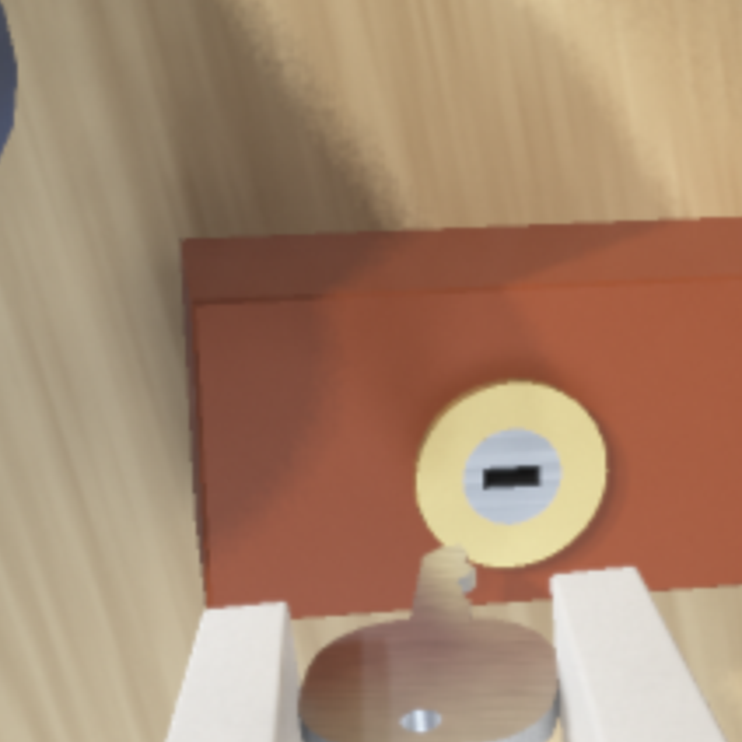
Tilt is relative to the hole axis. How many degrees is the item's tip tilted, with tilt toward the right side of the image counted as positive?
16°
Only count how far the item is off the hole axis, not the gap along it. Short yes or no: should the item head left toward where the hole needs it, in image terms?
No
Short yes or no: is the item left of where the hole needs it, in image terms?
Yes
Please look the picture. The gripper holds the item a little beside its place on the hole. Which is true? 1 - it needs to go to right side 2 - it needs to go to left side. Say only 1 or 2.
1
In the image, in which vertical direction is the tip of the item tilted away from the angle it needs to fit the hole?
Up
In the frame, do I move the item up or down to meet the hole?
up
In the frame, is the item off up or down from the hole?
down
